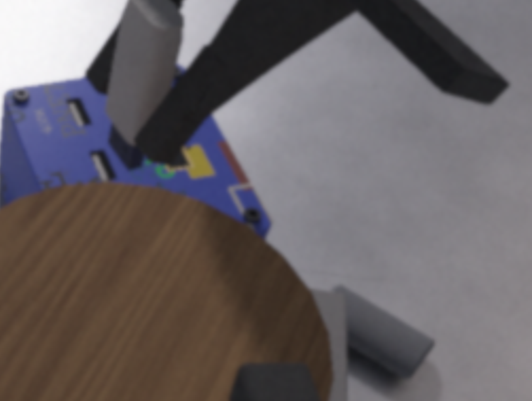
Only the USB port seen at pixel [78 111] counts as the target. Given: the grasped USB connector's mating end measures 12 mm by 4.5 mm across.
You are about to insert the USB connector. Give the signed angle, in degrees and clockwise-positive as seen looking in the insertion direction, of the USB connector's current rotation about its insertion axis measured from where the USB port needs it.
-10°
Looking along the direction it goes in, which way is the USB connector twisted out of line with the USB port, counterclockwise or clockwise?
It's twisted 10° counterclockwise out of line.
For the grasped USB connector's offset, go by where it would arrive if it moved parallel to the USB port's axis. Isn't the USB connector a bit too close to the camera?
Yes
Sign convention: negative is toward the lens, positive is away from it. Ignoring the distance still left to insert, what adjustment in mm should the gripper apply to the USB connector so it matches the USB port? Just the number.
30.5
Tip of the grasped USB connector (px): [124, 155]
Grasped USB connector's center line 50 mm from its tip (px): [156, 8]
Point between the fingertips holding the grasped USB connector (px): [124, 118]
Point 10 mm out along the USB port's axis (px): [82, 87]
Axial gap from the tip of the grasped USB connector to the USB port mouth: 15.1 mm
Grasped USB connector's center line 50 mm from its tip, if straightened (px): [156, 8]
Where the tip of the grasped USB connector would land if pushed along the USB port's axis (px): [116, 192]
